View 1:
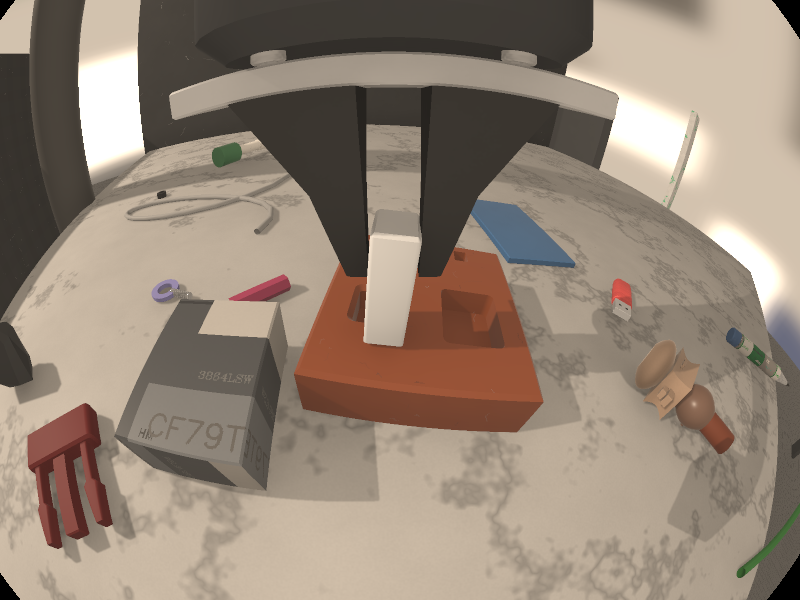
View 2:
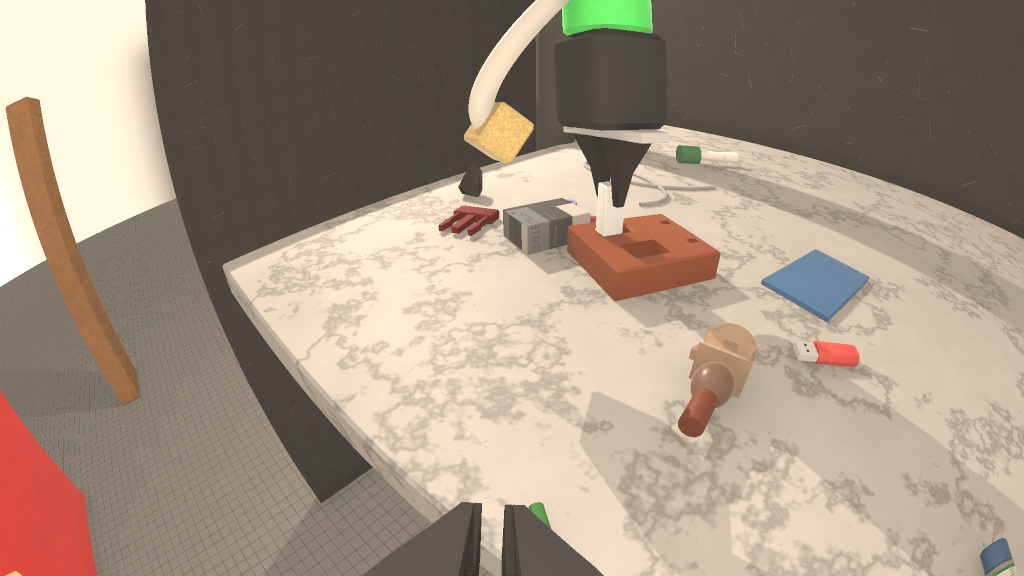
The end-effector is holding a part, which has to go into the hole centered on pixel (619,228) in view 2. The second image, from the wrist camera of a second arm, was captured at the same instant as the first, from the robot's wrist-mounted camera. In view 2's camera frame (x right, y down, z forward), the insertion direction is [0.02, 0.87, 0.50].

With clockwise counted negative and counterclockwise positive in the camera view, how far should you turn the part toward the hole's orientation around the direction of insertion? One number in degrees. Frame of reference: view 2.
-3°
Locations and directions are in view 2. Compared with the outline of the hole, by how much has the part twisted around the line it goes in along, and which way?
Anticlockwise, 3°.
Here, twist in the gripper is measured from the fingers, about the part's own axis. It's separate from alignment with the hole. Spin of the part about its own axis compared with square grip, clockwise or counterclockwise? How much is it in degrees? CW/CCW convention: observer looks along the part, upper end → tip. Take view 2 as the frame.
clockwise, 2 degrees
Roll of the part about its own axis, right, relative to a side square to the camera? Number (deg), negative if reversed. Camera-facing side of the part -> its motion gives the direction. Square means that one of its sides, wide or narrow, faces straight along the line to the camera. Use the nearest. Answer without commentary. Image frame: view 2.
33
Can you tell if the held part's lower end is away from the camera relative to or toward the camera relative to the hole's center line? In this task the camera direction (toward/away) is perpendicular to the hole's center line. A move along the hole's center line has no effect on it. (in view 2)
toward
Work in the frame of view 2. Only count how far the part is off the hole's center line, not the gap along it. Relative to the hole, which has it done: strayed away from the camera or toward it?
toward
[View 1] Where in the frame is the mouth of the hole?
(374,303)
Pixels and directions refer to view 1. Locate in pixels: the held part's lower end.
(384,328)
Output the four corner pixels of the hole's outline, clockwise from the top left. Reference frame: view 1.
(360,286), (394,291), (389,322), (351,316)
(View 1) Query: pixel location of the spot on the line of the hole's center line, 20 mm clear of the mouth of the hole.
(378,251)
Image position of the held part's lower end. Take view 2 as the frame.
(608,232)
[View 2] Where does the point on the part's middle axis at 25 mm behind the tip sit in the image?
(611,197)
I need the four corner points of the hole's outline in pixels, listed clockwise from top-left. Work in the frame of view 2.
(605,226), (625,224), (633,230), (614,233)
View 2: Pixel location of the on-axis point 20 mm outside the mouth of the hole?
(622,201)
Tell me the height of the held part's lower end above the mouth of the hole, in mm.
0.5 mm
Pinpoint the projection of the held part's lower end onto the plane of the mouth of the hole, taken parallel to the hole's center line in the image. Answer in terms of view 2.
(608,233)
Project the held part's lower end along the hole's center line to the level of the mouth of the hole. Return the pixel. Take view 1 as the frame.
(384,329)
